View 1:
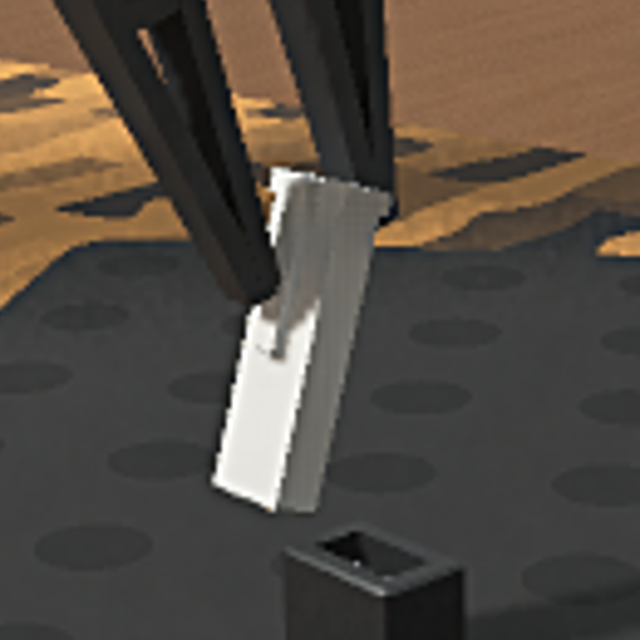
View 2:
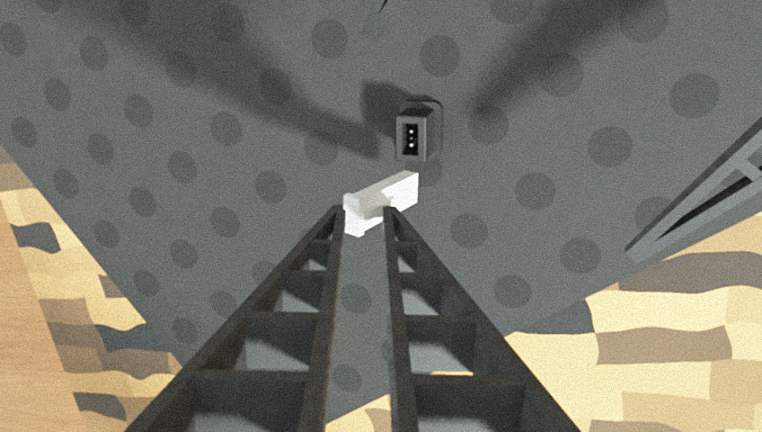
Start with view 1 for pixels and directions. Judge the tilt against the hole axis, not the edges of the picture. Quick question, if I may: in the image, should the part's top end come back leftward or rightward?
It should come back 14° leftward.

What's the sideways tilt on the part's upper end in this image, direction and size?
Right, 14°

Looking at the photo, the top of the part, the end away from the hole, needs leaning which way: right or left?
left

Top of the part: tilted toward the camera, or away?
Away

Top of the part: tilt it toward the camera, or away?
Toward

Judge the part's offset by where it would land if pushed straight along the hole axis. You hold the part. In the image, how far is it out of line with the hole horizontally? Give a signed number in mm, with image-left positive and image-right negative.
+9.2 mm

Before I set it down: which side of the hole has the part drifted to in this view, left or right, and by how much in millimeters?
Left, 9.2 millimeters

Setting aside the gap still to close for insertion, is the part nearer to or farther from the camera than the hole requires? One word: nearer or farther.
farther

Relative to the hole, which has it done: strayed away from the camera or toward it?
away
